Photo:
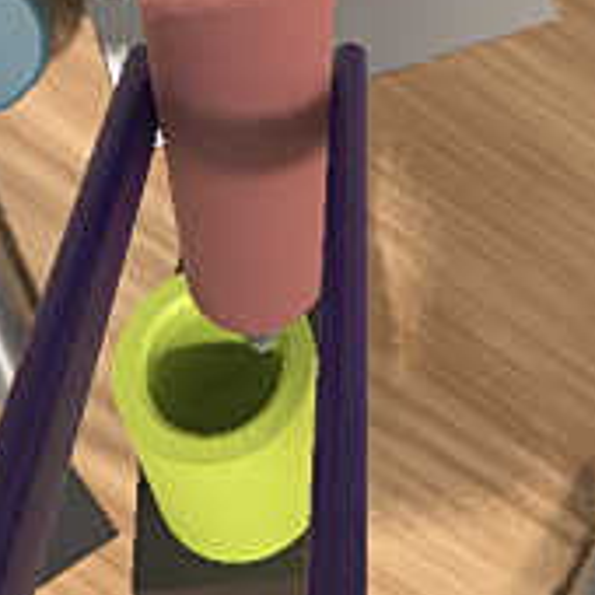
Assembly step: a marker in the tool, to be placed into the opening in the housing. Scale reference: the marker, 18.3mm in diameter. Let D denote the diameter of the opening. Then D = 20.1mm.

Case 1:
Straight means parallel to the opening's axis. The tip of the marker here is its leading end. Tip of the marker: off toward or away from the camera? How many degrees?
Away, 4.7°
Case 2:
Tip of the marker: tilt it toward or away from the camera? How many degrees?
Toward, 4.7°
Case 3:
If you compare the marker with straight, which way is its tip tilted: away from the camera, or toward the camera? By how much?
Away from the camera, 4.7 degrees
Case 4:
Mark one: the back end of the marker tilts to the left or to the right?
right
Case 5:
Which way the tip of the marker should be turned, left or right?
It should be turned to the right.
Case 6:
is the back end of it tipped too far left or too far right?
right
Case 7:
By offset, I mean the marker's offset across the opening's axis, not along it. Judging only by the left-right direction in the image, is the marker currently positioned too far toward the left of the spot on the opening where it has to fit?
No
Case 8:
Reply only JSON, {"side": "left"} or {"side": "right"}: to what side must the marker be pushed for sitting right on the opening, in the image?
{"side": "left"}
